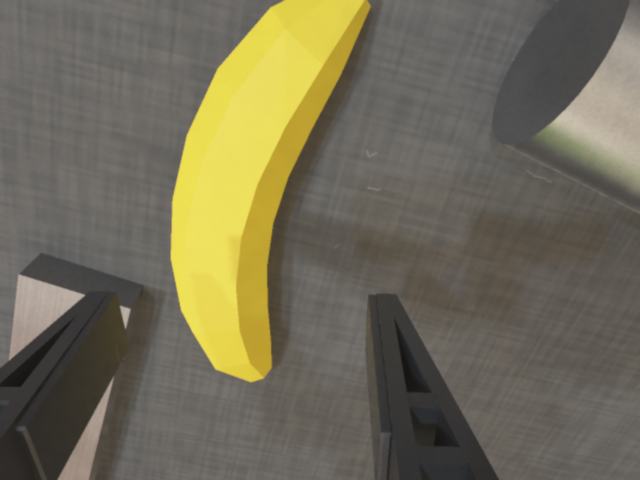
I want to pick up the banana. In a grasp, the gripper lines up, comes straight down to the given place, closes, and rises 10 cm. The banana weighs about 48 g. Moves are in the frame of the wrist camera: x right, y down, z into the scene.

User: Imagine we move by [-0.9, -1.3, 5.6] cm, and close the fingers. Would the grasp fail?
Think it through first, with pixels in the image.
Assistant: Open fingertips: [163, 248] and [319, 249]
Their height above the table: 0.4 cm
Way in: clear.
The fingers overlap it by 2.0 cm from their tips.
Width at the pads: 2.8 cm
Once gripped, the pads press on it head-on.
Weight: about 48 g
Center of mass: [241, 213], 1.7 cm horizontally from the middle of where it's gripped
The pads can hold that.
Answer: No

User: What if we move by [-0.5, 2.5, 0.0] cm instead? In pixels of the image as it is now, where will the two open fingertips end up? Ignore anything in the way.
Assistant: [101, 443] and [342, 448]

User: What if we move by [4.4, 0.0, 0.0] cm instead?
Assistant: [346, 319] and [591, 322]
